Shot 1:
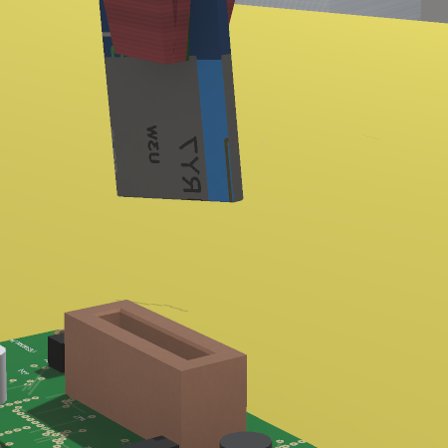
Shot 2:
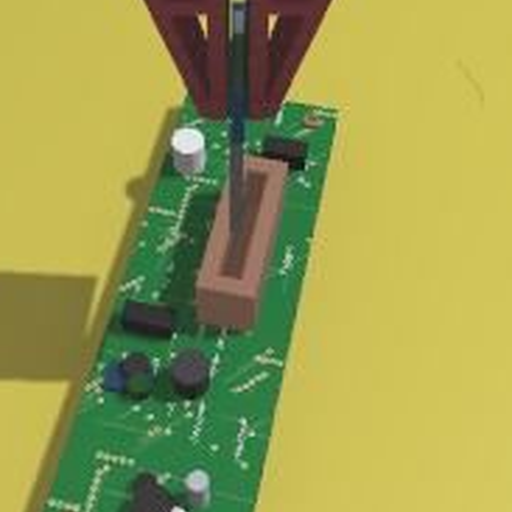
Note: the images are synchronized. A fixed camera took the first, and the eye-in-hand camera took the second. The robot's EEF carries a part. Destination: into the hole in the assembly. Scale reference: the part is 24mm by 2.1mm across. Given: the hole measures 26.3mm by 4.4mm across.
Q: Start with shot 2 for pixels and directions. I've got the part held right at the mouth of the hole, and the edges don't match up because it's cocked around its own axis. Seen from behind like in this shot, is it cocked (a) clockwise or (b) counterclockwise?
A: b

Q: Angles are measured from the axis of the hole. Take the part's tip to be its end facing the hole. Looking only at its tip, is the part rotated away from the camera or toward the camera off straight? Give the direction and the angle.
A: Toward the camera, 8°

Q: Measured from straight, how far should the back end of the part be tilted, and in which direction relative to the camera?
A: 8°, toward the camera

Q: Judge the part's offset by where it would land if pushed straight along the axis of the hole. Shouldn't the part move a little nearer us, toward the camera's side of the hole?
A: No

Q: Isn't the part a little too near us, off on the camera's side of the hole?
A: Yes

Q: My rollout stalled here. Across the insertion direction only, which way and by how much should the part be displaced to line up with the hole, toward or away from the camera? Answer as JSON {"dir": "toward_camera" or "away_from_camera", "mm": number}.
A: {"dir": "away_from_camera", "mm": 7.3}

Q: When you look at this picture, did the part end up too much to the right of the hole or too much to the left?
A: left

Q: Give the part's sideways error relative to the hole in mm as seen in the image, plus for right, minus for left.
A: -1.7 mm
